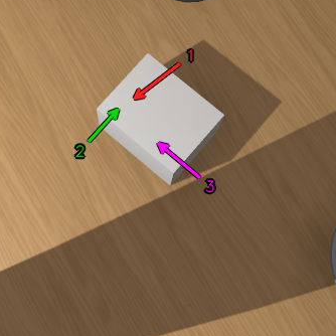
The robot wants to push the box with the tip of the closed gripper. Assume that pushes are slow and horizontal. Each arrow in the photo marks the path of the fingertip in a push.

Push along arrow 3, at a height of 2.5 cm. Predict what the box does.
It slides, and turns clockwise by about 10° (seen from above).
